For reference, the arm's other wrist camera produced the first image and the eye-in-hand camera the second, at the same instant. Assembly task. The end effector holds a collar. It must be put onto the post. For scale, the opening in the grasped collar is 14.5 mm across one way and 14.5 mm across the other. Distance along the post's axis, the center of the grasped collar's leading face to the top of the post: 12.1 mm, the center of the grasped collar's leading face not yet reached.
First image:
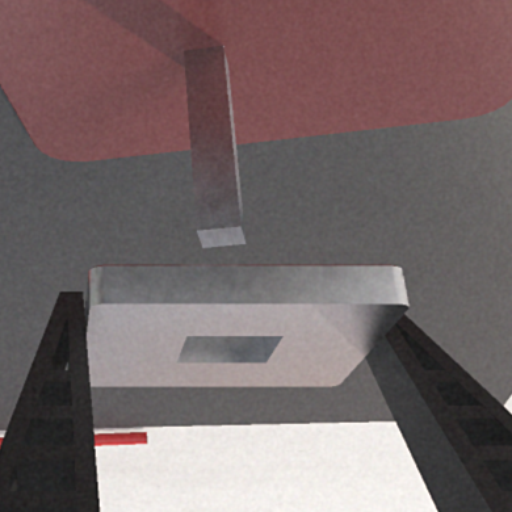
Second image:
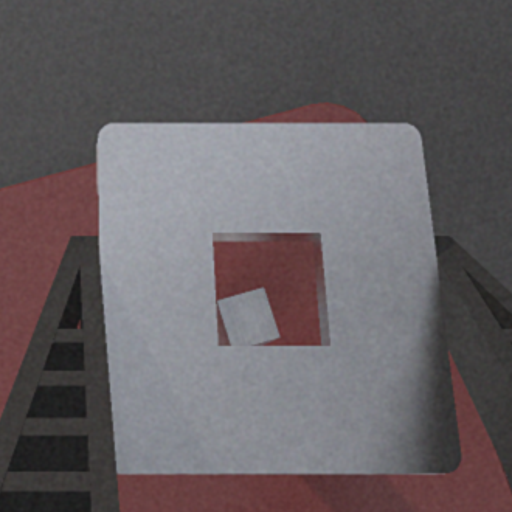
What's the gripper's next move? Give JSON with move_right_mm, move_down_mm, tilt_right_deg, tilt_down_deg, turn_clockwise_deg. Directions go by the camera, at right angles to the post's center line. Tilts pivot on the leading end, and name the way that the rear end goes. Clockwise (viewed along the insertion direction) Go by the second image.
{"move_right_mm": -0.2, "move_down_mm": 1.9, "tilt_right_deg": 1, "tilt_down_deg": 2, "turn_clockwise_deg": -15}

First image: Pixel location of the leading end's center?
x=224, y=313

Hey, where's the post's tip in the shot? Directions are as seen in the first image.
x=221, y=237

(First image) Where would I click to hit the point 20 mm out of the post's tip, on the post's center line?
x=232, y=359

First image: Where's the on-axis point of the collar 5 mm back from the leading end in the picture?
x=227, y=345

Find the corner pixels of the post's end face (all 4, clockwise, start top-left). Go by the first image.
x=196, y=230, x=240, y=226, x=245, y=243, x=202, y=247

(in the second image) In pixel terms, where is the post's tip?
x=248, y=318

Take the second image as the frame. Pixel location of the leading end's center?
x=263, y=295

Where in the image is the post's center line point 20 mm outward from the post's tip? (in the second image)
x=273, y=302

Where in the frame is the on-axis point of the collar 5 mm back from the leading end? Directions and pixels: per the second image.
x=269, y=289

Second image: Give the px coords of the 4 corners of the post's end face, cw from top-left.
x=217, y=300, x=263, y=287, x=280, y=337, x=232, y=351

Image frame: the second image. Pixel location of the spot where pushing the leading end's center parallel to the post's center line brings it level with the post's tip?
x=249, y=305

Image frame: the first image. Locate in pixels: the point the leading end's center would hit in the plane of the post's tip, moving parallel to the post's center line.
x=218, y=242

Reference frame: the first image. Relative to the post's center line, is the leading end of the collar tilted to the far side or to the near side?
Near side
